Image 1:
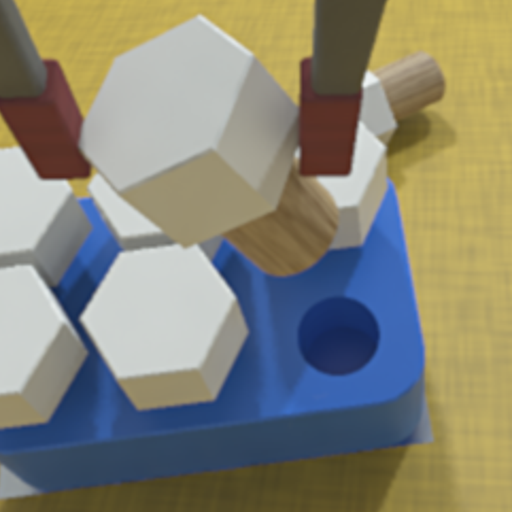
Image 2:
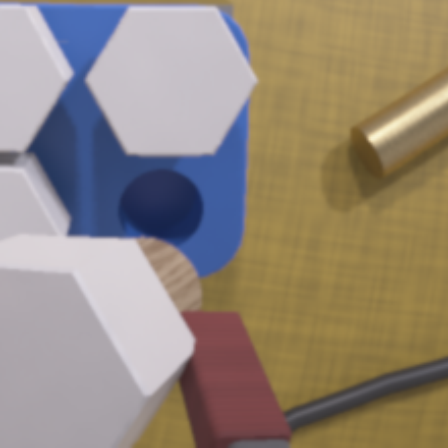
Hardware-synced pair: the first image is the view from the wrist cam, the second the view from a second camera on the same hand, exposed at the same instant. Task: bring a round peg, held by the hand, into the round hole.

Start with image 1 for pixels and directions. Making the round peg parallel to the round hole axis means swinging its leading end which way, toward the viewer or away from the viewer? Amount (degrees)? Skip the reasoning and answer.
Away, 6 degrees
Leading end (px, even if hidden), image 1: (297, 232)
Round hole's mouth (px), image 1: (338, 335)
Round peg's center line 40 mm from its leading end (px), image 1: (182, 121)
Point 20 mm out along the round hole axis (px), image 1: (332, 299)
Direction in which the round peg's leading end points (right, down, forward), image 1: [0.46, 0.56, 0.69]
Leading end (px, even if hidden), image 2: (148, 290)
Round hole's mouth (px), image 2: (161, 210)
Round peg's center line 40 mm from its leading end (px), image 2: (38, 363)
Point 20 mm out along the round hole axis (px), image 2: (165, 233)
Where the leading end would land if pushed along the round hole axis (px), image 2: (141, 213)
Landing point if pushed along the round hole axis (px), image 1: (320, 340)
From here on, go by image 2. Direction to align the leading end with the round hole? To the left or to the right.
Right
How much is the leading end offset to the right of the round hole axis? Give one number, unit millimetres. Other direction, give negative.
-4.5
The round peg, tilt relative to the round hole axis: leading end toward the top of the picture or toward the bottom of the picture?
Down
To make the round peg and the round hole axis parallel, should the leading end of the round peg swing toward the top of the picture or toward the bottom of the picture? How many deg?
Up, 4 degrees
